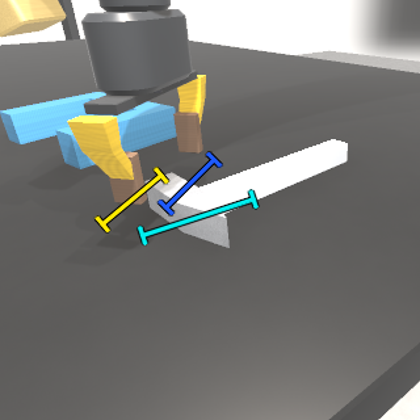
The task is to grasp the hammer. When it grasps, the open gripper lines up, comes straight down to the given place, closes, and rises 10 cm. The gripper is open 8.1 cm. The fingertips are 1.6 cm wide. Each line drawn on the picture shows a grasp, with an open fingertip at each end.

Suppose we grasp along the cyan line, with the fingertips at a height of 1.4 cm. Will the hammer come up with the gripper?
Yes
